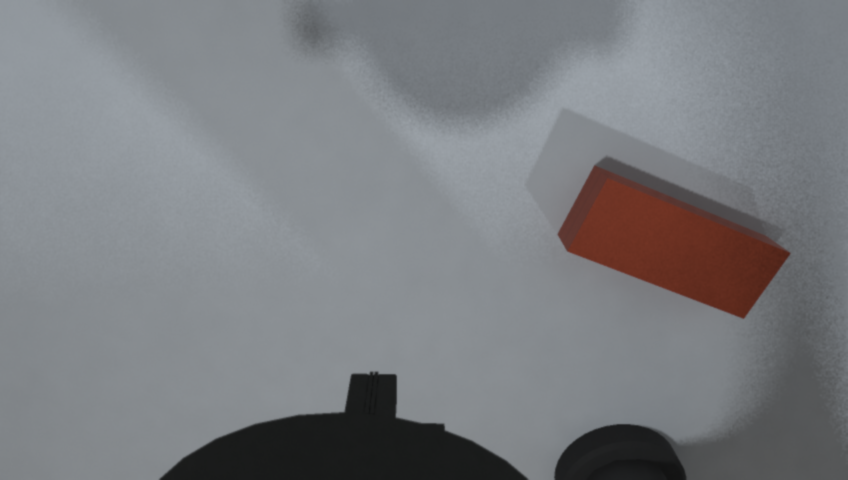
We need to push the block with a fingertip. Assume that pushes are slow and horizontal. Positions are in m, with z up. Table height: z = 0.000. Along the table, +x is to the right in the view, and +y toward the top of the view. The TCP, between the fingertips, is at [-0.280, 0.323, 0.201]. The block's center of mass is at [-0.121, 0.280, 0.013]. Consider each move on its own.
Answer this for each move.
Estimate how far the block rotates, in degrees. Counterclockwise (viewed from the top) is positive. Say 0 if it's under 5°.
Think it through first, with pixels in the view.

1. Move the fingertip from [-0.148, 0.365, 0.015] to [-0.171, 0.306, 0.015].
Center of mass: [670, 243]
Path: [648, 99] to [590, 204]
Looking along the push, its line passes 0.057 m right of the center of mass.
Pushing on the right turns it counterclockwise.
Answer: 16

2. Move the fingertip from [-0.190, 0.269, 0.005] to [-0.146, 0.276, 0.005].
Center of mass: [670, 243]
Path: [548, 255] to [622, 245]
The line of the push goes through the center of mass.
The fingertip meets that side 59° from head-on, so it slides along it, and the force ends up left of the center of mass.
That turns it clockwise.
Answer: -16
